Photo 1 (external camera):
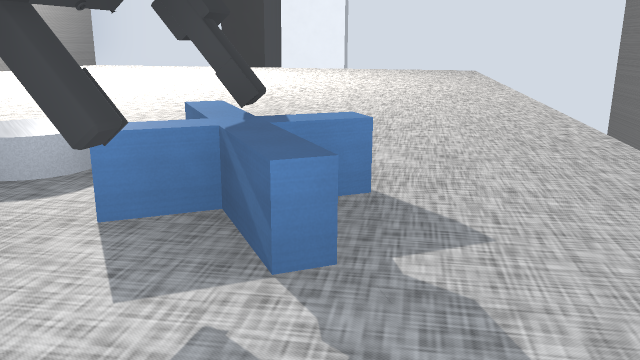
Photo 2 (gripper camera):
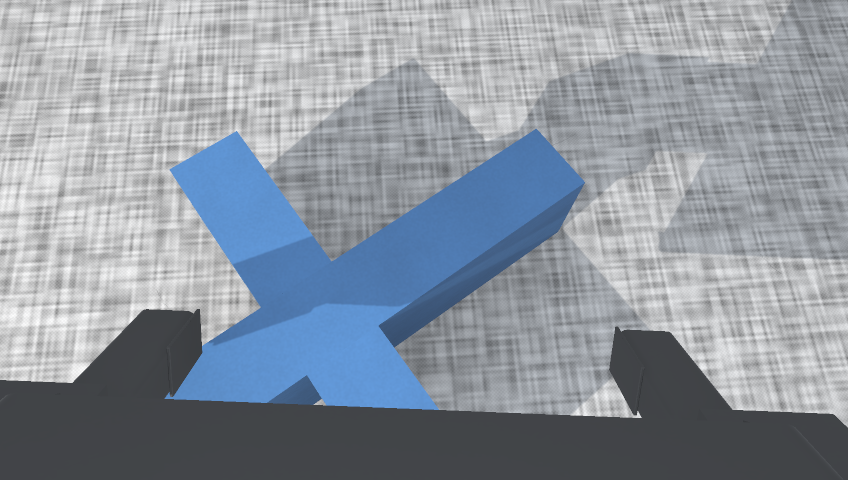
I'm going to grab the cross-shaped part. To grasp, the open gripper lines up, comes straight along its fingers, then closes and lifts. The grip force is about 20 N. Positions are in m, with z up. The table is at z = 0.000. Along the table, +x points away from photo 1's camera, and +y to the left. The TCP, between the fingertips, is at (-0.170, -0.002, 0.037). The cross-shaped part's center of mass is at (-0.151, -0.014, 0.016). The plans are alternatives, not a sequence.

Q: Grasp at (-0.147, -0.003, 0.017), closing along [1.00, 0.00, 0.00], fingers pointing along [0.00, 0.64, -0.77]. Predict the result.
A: A finger hits the cross-shaped part on the way in.

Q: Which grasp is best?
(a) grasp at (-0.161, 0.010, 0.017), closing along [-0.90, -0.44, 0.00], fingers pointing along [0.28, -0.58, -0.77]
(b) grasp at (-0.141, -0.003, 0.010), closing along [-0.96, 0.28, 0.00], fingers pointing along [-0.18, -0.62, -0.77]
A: (a)

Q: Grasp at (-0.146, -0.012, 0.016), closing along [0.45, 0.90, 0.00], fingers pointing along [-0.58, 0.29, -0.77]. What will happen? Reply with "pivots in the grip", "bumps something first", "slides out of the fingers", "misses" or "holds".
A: slides out of the fingers

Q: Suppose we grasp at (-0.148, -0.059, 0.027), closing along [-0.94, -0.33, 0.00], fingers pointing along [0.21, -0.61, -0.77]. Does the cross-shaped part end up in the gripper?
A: Yes.

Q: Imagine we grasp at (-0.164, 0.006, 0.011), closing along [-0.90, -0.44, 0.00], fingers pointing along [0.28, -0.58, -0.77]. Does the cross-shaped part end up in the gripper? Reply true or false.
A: true

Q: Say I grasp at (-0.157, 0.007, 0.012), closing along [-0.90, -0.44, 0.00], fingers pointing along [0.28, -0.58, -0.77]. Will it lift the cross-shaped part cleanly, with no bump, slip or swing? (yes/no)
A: yes

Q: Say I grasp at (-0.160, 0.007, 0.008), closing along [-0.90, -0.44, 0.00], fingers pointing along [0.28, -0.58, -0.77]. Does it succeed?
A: Yes

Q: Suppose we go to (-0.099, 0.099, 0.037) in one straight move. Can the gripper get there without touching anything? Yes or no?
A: Yes

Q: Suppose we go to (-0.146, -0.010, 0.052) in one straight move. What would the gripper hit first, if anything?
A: Nothing

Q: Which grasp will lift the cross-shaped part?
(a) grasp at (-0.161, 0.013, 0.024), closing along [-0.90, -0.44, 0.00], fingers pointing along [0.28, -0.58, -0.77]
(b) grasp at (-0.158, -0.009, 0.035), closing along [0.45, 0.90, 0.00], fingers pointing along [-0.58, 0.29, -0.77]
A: (a)
